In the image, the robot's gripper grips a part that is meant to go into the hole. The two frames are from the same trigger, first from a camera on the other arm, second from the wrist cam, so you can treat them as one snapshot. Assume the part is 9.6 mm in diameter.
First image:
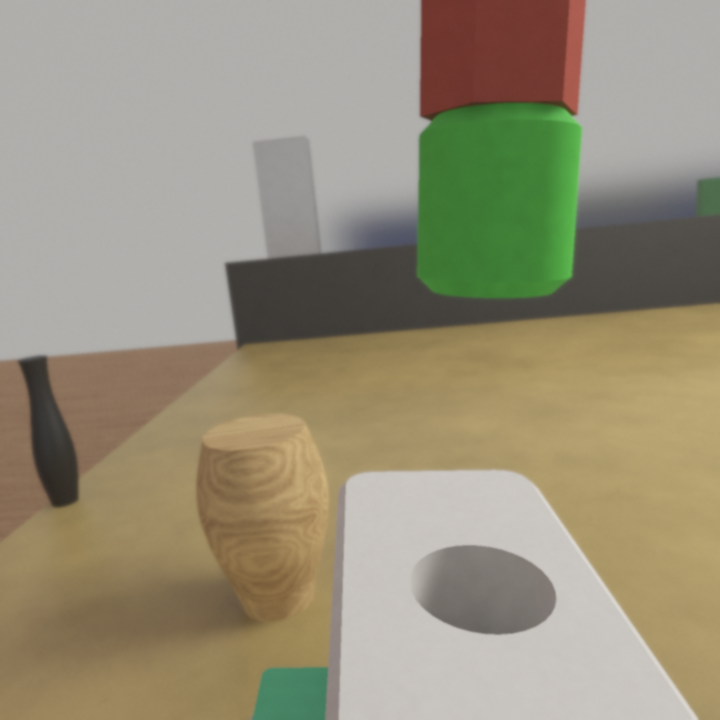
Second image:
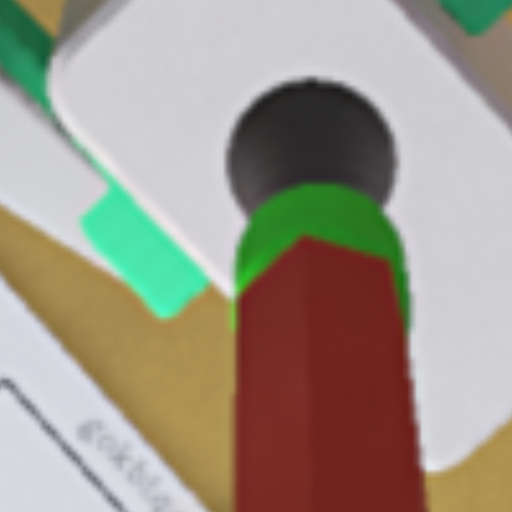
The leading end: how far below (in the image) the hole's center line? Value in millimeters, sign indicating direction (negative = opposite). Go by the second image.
0.0

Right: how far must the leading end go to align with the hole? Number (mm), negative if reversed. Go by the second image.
-0.2
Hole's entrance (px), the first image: (481, 584)
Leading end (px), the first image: (491, 290)
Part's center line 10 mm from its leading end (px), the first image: (498, 125)
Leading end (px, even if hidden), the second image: (320, 264)
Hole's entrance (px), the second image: (311, 164)
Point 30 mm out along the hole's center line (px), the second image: (318, 309)
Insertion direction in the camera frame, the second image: [-0.04, -0.44, 0.90]
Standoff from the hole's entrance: 21.6 mm
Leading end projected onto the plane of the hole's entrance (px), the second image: (315, 163)
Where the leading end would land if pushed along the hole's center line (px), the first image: (478, 583)
